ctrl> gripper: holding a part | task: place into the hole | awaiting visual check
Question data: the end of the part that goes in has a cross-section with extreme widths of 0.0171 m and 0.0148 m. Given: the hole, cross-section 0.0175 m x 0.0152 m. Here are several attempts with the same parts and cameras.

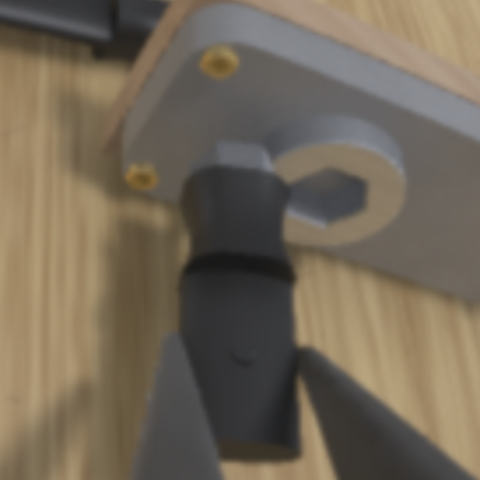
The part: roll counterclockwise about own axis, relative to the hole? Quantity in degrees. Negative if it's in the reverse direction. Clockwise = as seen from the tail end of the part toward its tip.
17
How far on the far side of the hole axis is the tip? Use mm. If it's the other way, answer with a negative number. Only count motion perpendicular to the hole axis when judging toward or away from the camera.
-11.1

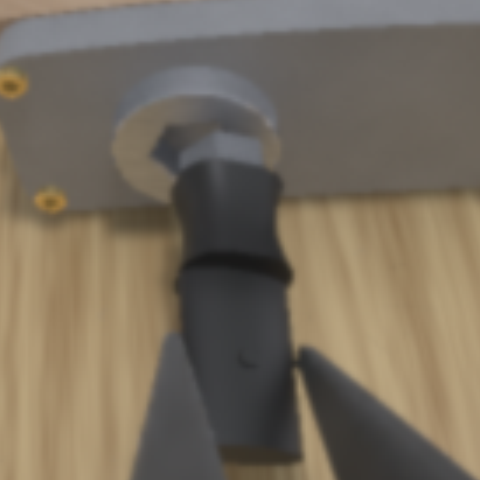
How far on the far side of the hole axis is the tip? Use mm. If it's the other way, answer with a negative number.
-1.5
